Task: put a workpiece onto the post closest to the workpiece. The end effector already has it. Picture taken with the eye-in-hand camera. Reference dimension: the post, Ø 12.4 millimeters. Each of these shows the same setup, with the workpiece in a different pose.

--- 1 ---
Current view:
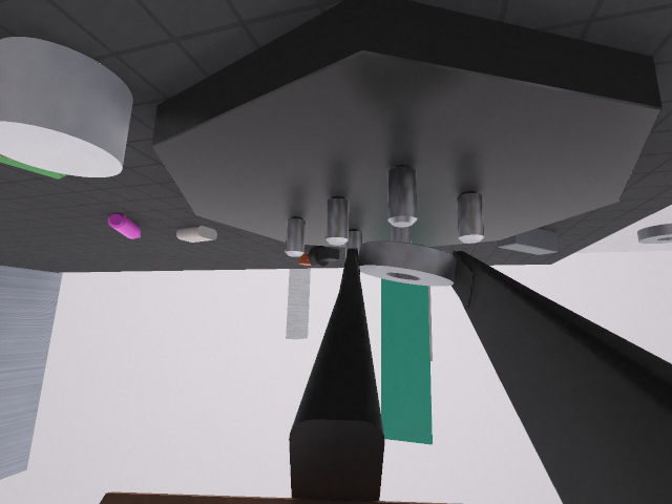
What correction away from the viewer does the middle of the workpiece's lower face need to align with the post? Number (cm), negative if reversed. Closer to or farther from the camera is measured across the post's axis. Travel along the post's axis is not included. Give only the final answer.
+0.41
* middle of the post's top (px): (402, 224)
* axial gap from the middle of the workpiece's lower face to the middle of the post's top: 1.37 cm

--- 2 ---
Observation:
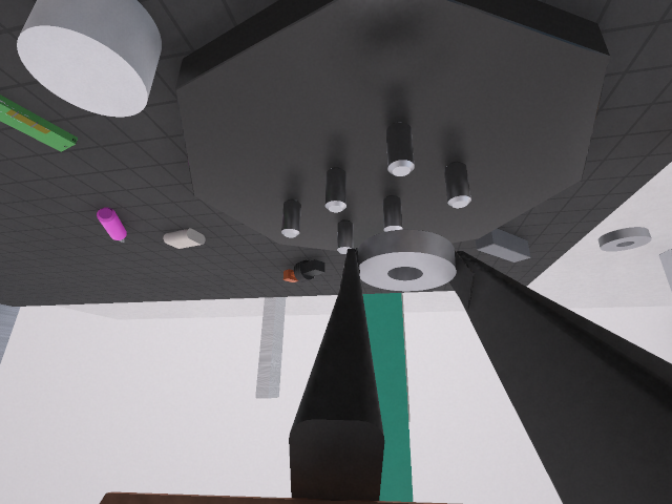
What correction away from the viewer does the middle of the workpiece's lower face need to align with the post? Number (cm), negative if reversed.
+0.56
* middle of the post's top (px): (401, 171)
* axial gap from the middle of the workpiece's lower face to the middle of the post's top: 4.36 cm

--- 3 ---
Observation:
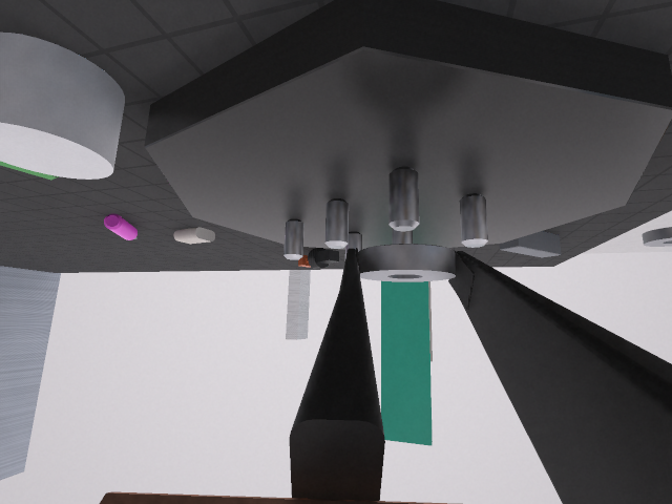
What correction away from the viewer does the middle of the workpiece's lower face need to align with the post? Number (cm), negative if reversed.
-0.03
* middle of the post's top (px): (404, 228)
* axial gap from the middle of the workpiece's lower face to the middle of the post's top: 1.06 cm

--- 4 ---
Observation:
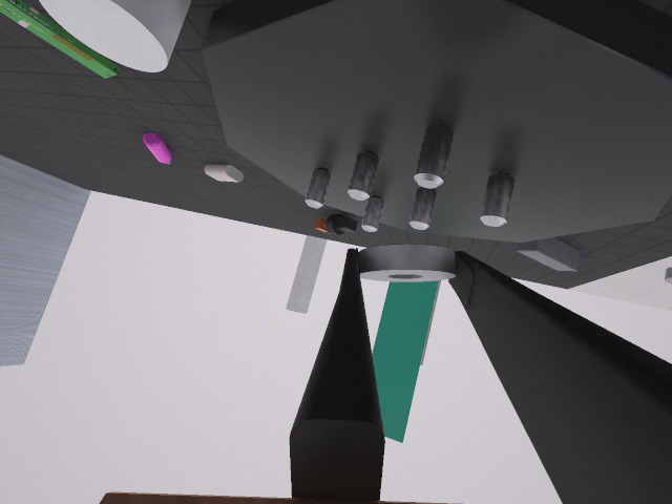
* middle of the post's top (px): (427, 184)
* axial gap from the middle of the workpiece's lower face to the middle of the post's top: 3.14 cm

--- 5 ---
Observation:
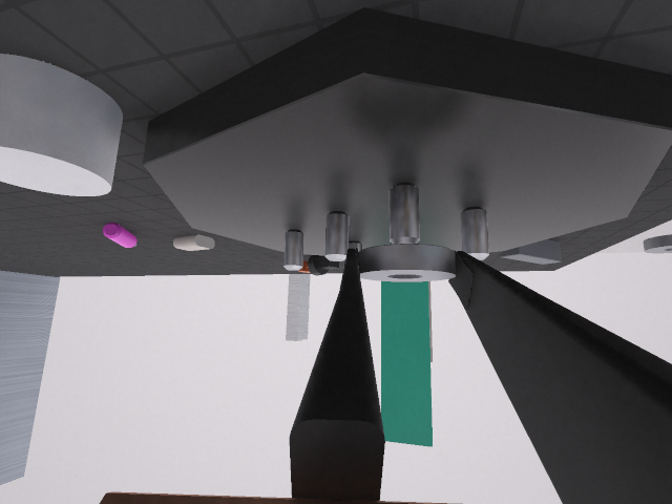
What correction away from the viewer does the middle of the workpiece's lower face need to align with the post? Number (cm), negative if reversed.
0.00
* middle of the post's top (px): (404, 245)
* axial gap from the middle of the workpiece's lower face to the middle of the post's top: 0.37 cm

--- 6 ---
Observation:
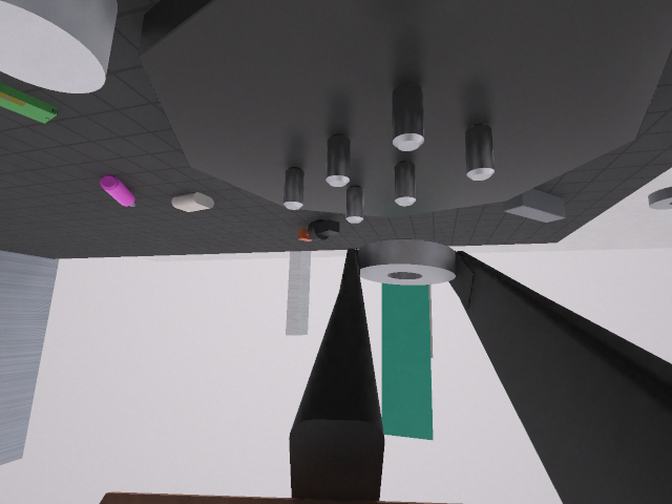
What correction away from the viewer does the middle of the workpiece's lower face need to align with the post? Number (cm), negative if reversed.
-1.20
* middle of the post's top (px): (408, 146)
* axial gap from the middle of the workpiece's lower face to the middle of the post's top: 4.15 cm

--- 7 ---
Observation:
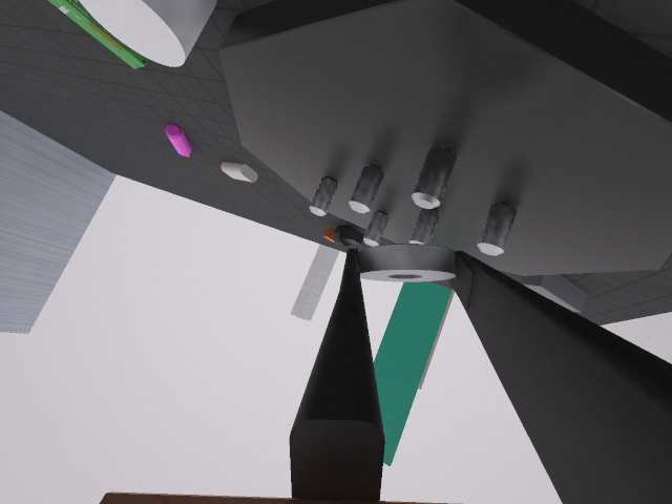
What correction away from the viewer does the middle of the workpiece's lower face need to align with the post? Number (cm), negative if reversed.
0.00
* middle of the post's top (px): (423, 204)
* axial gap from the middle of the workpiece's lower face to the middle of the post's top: 2.30 cm

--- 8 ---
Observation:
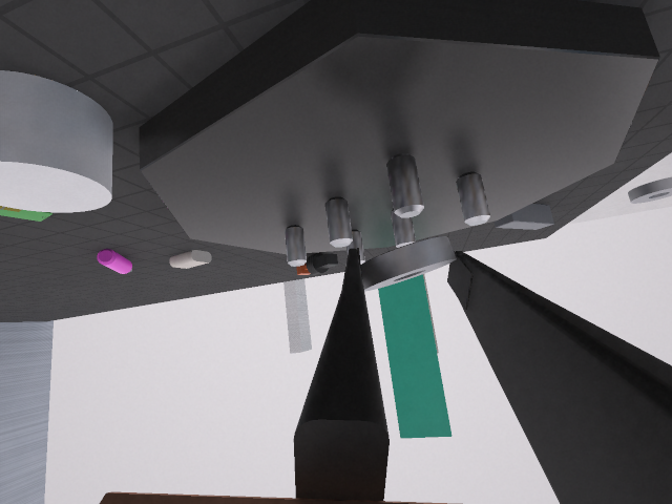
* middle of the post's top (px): (410, 214)
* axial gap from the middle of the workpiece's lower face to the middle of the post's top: 1.60 cm
